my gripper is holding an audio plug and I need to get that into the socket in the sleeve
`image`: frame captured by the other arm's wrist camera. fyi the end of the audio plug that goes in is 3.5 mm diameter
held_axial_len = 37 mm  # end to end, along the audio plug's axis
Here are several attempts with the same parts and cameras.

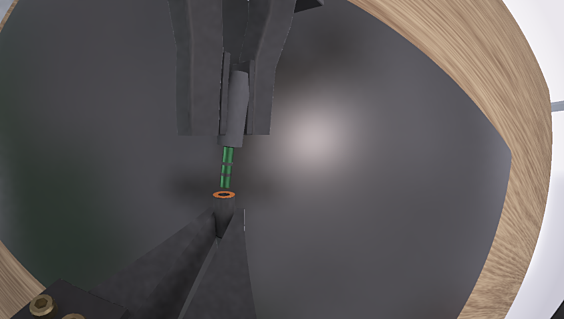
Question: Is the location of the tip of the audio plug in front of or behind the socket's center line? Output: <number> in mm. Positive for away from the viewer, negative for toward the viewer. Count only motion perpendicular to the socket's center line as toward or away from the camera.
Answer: -3.6

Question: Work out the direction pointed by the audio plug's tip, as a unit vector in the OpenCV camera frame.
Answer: [-0.14, 0.98, 0.13]

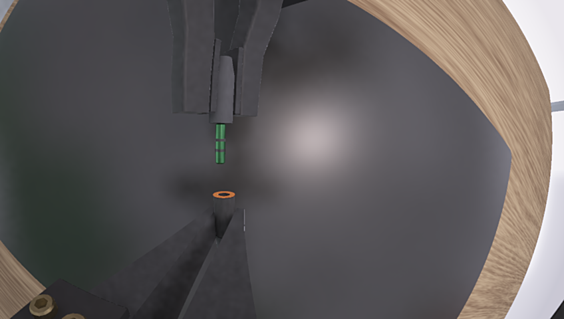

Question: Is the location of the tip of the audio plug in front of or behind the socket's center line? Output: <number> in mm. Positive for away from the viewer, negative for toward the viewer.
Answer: 2.7

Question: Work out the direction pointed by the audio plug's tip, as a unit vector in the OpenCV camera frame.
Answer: [-0.03, 0.99, 0.13]

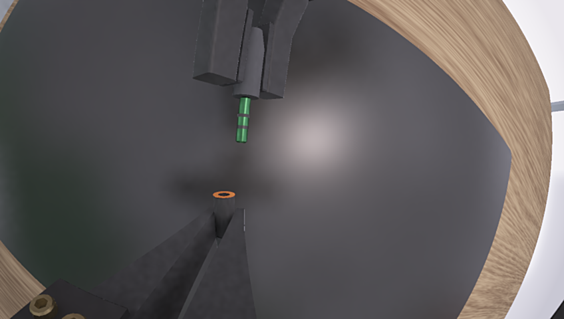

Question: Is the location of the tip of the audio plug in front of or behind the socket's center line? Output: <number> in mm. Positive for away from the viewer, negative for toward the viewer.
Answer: -7.3

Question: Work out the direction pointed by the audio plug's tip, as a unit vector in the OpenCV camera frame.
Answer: [-0.09, 0.99, 0.06]

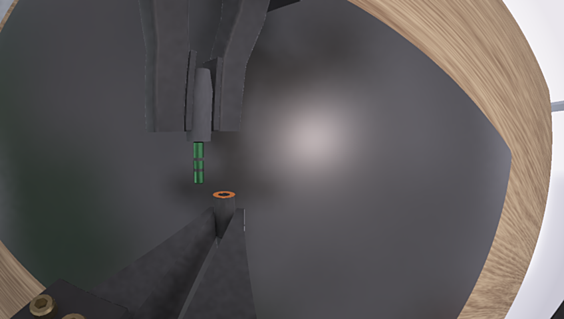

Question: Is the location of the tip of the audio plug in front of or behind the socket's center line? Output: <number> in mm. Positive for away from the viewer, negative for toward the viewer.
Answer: -1.4

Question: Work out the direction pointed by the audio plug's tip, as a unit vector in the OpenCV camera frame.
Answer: [-0.04, 0.99, 0.13]

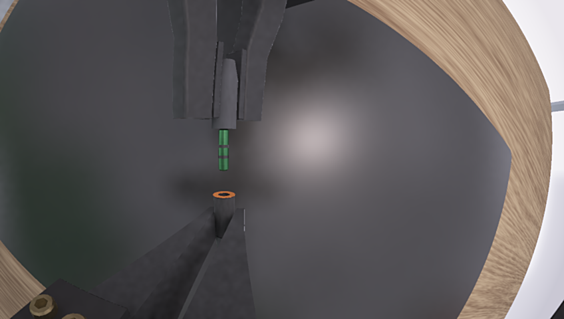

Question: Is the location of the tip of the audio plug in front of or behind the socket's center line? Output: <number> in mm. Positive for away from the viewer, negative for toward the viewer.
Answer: 0.0

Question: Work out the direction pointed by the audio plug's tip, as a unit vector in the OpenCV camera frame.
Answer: [-0.03, 0.99, 0.13]

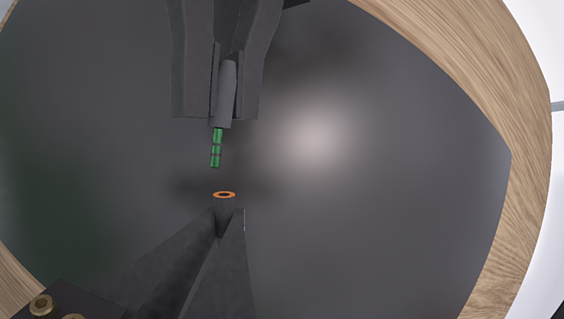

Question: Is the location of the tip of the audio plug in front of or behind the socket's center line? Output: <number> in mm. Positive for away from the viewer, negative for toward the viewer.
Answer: 2.1

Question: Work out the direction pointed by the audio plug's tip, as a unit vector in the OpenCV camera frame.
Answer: [-0.12, 0.99, 0.09]

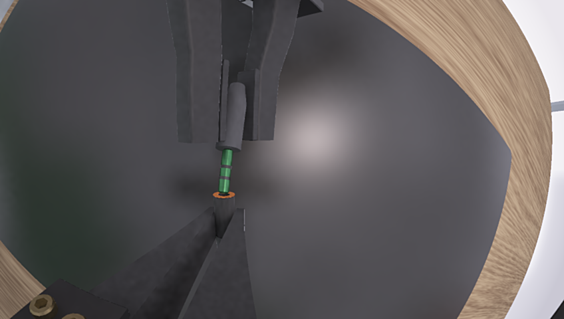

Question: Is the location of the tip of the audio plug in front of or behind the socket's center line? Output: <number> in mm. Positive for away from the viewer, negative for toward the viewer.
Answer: -8.3

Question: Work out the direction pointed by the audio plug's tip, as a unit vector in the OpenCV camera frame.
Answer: [-0.06, 0.97, -0.22]

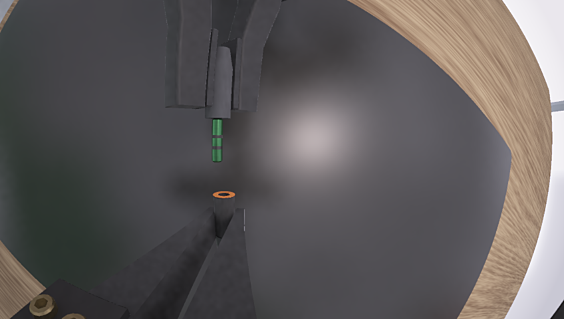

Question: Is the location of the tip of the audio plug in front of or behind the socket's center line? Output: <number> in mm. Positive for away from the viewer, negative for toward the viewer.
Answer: -2.6

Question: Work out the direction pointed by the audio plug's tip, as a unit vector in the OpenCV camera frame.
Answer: [-0.03, 0.99, 0.13]
